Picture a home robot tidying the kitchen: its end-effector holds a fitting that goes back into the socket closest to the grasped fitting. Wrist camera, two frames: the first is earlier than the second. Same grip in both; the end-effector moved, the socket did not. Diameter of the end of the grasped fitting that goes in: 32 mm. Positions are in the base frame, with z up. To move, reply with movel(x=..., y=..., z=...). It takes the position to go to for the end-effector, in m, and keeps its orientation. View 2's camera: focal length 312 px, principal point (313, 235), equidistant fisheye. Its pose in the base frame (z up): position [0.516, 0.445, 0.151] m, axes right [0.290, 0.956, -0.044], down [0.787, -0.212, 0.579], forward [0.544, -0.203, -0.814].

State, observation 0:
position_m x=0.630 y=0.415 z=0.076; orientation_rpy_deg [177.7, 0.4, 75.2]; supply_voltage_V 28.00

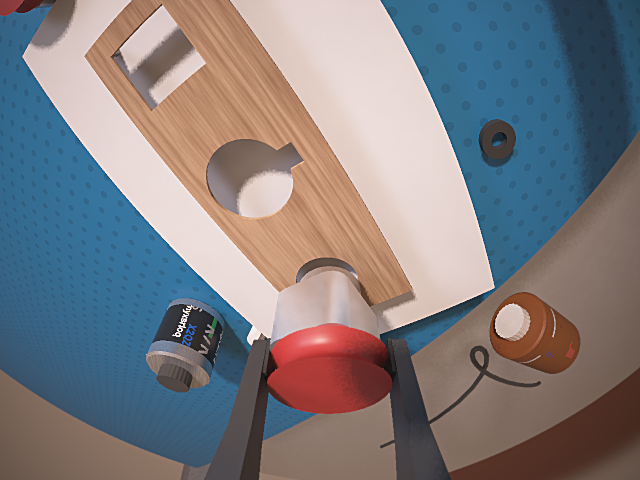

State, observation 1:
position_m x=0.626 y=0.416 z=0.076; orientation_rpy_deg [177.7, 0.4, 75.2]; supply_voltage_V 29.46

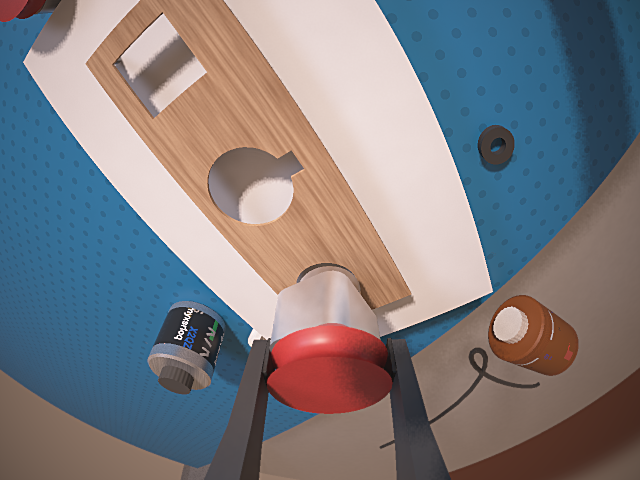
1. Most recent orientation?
[177.7, 0.4, 75.2]

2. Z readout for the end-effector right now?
0.076
